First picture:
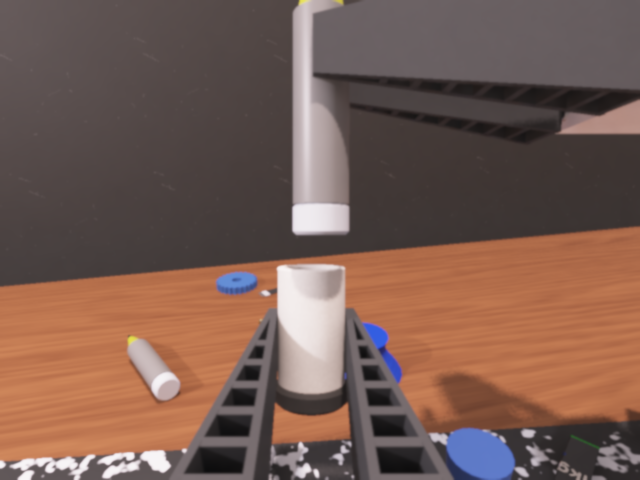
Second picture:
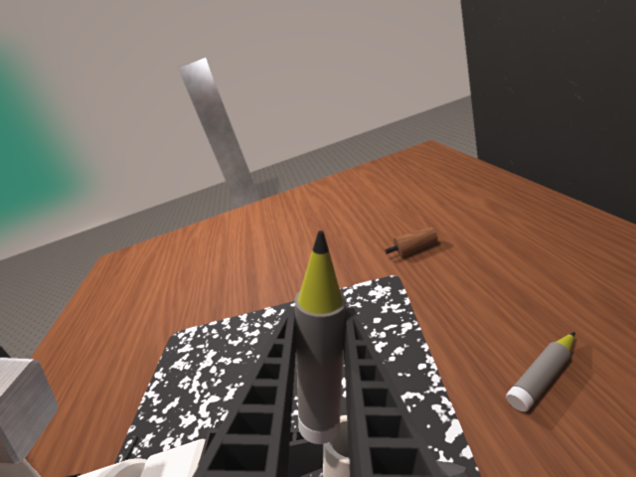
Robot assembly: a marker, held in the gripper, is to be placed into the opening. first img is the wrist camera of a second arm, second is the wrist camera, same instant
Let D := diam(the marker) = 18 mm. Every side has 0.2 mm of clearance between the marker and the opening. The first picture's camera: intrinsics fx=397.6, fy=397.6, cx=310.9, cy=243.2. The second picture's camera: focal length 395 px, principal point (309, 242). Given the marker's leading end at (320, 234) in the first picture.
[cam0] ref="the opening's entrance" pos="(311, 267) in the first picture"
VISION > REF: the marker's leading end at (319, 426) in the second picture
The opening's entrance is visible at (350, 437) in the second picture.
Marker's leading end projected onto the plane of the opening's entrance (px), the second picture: (319, 443)
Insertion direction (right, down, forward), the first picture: [0.00, 1.00, 0.03]
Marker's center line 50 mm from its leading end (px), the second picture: (319, 340)
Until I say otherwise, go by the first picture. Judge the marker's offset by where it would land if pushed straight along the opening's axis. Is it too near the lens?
Yes
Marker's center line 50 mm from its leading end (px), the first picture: (321, 77)
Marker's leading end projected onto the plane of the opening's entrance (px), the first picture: (320, 271)
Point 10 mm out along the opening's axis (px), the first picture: (311, 239)
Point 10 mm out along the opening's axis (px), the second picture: (351, 423)
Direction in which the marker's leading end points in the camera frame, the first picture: [0.00, 1.00, 0.03]
